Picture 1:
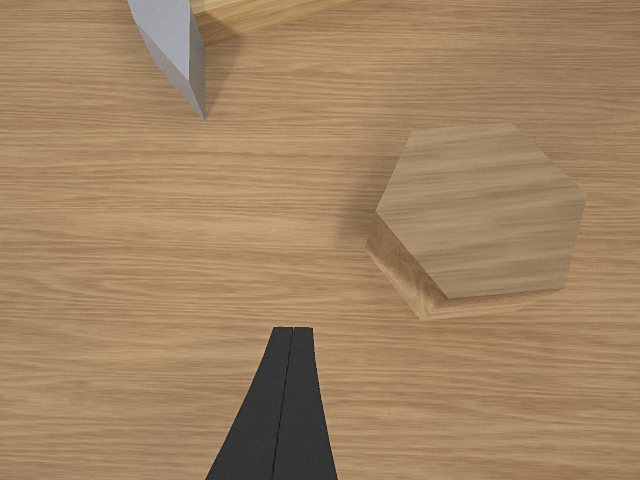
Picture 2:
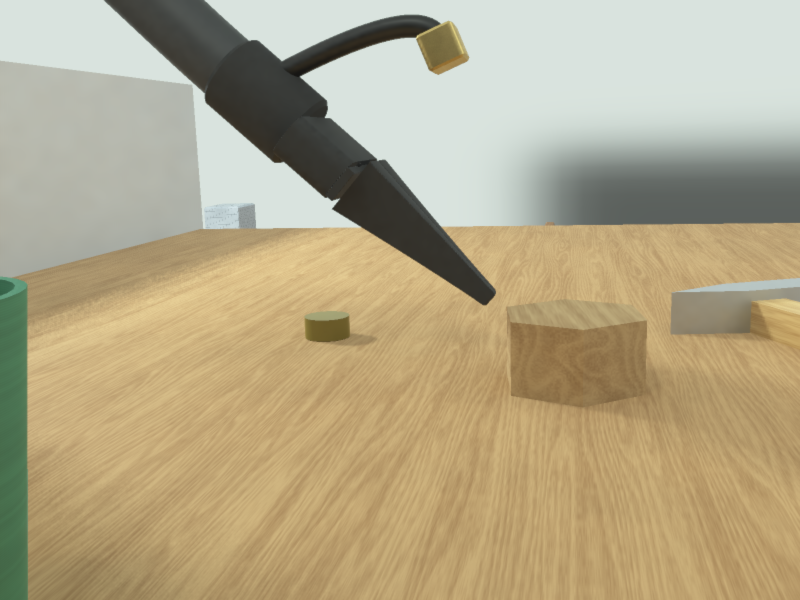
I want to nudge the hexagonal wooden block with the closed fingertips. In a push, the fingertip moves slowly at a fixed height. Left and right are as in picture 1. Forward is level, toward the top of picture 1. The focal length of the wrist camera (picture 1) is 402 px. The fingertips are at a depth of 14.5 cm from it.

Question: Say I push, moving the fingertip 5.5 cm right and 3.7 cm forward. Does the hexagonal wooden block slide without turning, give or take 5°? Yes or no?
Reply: Yes
